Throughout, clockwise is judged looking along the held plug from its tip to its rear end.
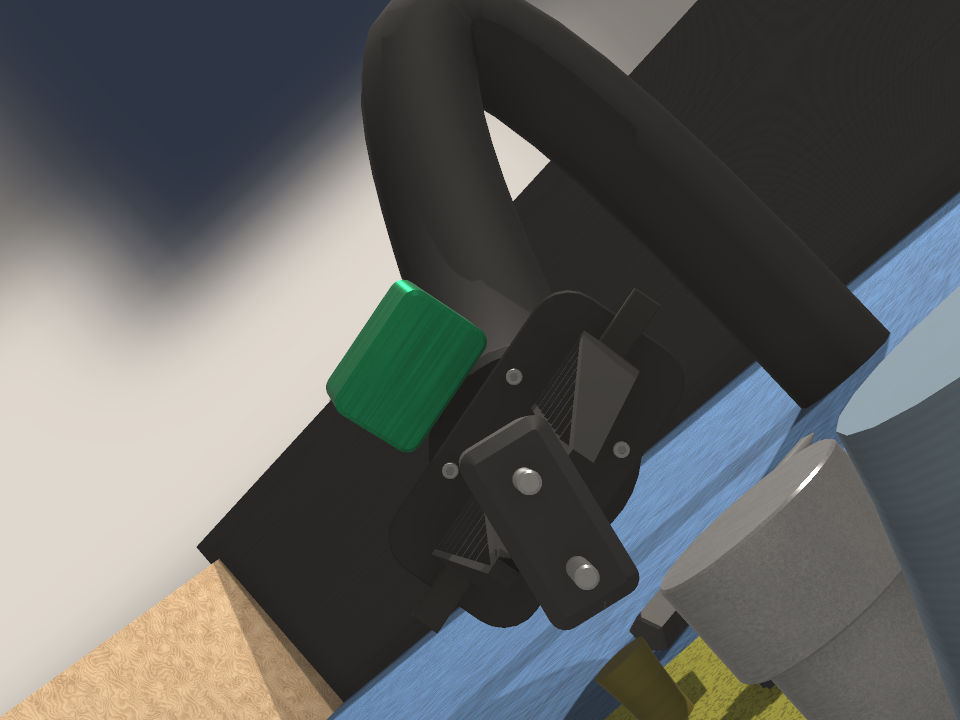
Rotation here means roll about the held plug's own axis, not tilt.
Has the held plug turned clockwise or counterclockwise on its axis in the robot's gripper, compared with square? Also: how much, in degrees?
25° clockwise
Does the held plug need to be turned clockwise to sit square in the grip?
No
